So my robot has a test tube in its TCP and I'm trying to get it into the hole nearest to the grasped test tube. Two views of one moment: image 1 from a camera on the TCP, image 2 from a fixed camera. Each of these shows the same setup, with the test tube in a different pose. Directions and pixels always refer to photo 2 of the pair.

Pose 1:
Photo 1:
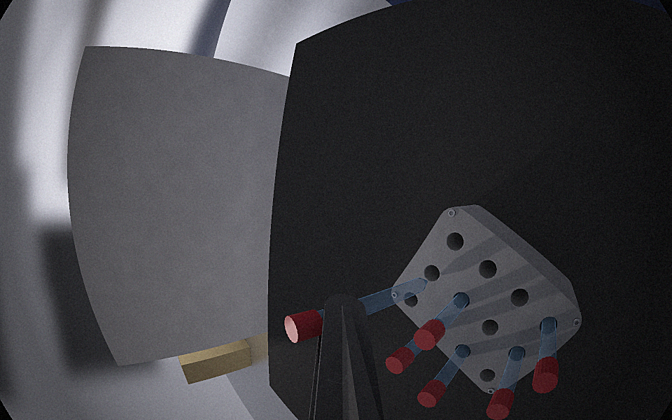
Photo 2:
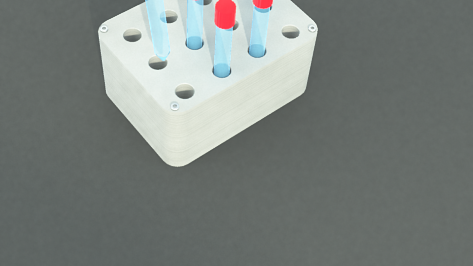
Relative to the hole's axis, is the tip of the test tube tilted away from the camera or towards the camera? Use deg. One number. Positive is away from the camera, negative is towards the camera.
5
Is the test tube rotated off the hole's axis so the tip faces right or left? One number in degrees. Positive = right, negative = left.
4
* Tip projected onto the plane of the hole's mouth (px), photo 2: (163, 65)

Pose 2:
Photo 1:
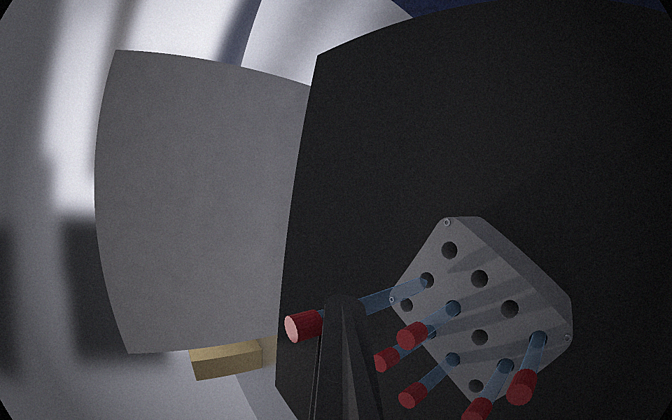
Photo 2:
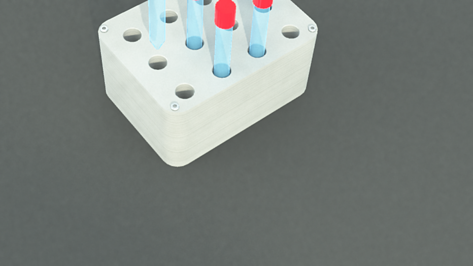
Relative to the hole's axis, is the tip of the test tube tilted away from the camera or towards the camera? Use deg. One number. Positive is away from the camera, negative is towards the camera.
1
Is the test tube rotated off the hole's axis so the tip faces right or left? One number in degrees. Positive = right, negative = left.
-1
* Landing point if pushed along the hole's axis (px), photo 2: (157, 56)

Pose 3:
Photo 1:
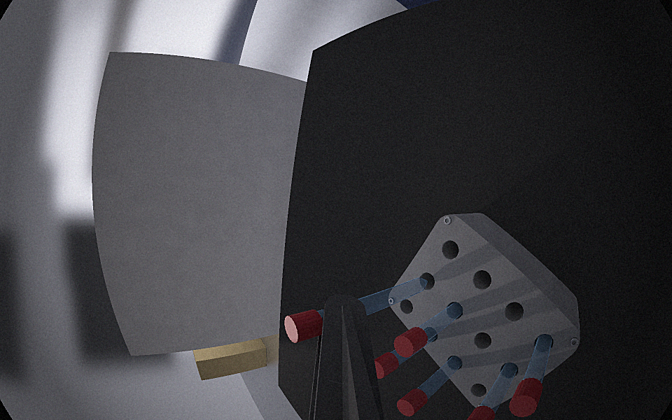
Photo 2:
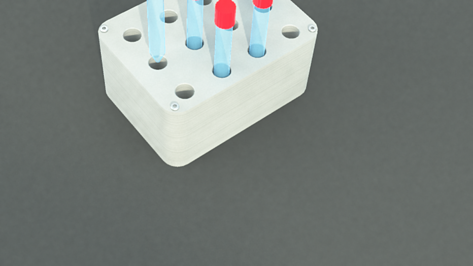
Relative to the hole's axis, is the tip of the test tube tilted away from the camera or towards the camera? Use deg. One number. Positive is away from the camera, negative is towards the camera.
0
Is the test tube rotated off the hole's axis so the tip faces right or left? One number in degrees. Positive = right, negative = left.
0
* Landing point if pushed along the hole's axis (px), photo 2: (157, 62)
